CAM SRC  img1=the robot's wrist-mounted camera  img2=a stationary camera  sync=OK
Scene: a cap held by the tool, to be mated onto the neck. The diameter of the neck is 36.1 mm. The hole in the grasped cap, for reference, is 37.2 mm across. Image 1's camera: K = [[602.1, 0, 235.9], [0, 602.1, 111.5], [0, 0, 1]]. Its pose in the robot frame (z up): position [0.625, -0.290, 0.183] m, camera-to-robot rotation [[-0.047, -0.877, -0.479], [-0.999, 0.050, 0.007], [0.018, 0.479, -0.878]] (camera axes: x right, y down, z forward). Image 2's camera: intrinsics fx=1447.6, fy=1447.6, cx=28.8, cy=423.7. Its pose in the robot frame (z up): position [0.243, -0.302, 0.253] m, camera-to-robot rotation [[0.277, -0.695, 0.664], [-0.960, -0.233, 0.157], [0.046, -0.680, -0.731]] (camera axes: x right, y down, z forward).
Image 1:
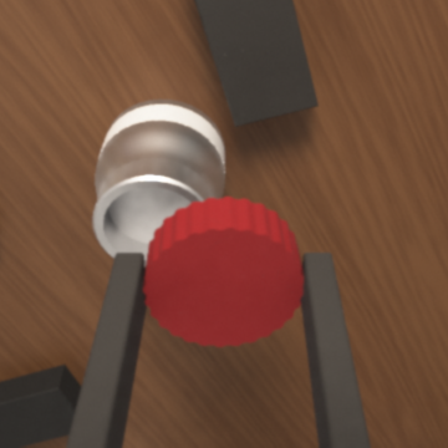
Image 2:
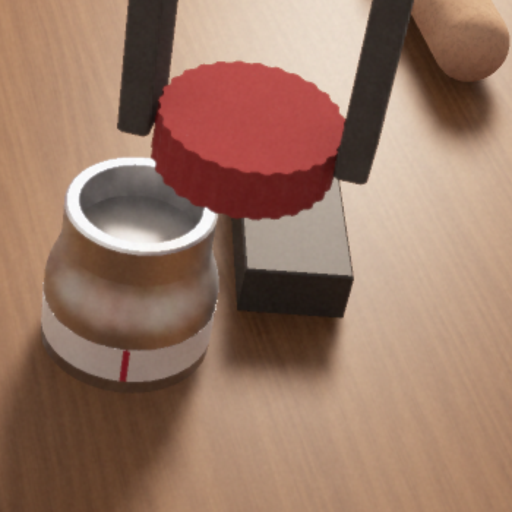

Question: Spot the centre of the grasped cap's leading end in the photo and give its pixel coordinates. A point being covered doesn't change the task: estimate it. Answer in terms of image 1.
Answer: [223, 257]

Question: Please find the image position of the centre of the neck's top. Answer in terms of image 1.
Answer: [153, 227]

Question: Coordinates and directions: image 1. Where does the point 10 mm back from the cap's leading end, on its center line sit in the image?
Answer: [224, 284]

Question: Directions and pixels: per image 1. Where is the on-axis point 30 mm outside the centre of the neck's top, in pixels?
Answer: [140, 303]

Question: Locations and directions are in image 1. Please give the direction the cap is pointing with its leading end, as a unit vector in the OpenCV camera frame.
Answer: [-0.05, -0.48, 0.88]

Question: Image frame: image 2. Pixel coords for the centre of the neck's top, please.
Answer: [141, 202]

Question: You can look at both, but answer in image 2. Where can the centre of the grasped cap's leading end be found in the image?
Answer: [241, 160]

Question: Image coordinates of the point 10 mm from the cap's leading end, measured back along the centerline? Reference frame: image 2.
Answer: [250, 124]

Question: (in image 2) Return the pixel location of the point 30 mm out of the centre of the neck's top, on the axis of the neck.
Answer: [155, 93]

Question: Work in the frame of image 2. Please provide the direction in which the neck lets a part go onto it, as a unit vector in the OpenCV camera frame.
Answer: [-0.05, 0.68, 0.73]

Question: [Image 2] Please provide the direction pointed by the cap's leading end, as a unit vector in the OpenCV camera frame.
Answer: [-0.08, 0.67, 0.74]

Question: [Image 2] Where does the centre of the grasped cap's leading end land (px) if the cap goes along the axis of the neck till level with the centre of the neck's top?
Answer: [231, 217]

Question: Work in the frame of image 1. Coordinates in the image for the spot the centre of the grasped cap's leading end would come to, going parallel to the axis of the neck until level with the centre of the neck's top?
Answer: [223, 219]

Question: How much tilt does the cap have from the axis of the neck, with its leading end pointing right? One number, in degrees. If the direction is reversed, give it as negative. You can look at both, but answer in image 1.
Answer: -1.9

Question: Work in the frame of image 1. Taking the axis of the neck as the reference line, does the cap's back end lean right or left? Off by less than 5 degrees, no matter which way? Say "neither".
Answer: neither

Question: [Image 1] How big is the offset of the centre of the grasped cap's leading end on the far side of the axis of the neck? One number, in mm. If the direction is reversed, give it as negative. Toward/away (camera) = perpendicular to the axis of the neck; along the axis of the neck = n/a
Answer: -4.7

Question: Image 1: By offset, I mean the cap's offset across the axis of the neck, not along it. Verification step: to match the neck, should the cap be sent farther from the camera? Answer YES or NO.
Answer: YES
